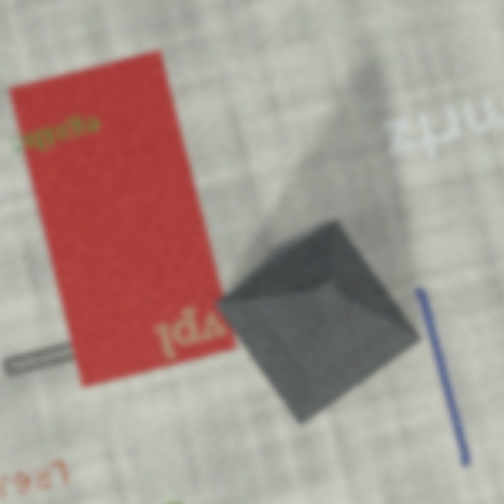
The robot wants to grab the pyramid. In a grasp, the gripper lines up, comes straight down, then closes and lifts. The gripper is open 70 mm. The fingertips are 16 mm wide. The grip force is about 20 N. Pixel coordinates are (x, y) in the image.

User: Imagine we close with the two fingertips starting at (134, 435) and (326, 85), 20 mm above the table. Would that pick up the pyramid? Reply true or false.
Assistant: false
